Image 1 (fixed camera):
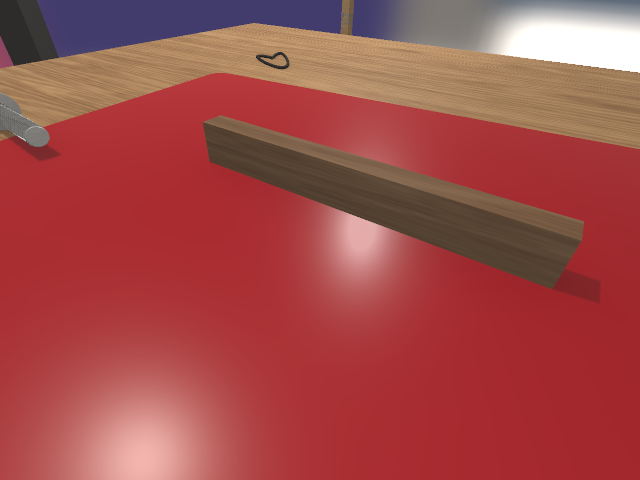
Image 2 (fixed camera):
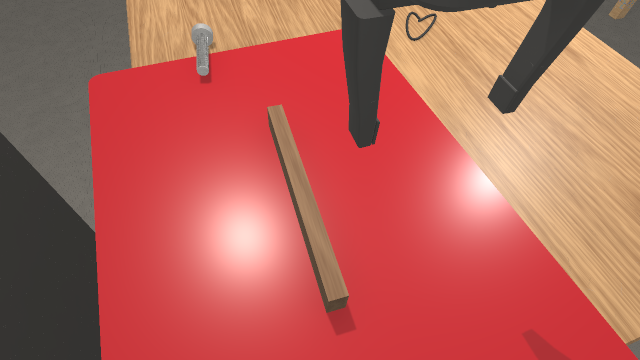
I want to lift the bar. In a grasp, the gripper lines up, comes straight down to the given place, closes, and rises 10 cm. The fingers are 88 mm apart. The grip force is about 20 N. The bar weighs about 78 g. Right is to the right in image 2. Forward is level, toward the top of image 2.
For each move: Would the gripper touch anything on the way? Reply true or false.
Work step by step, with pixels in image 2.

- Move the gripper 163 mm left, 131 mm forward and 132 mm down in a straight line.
Path of the gripper's tip: [434, 119] to [230, 118]
Height above the table: 172 mm to 39 mm
Nothing is in the way.
Answer: false
